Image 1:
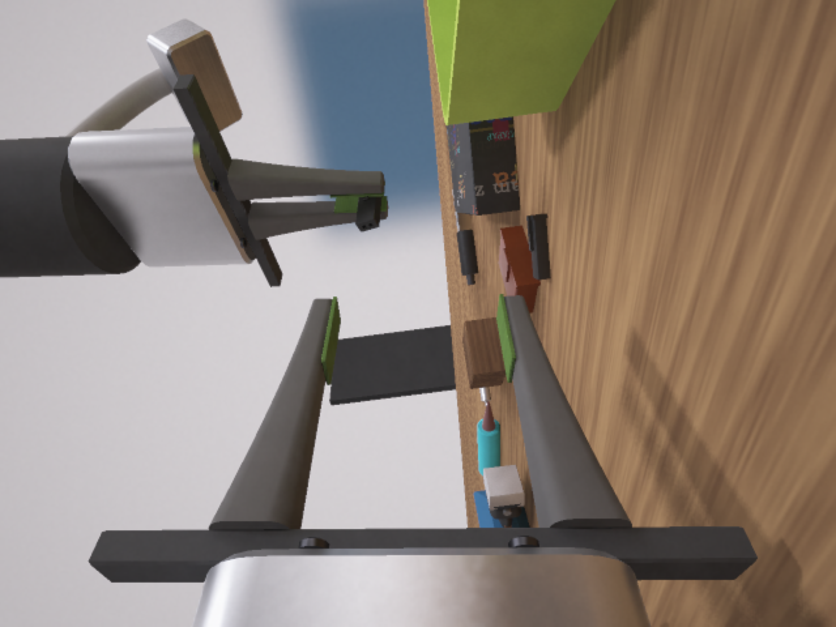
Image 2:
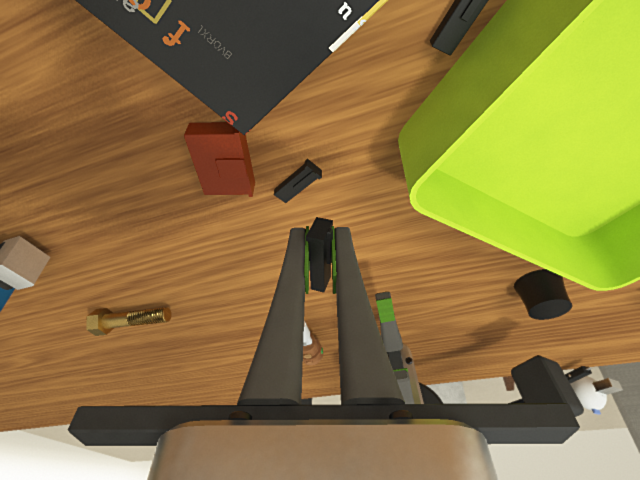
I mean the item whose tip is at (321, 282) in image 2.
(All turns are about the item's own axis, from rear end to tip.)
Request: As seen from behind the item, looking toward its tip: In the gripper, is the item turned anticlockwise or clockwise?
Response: Clockwise
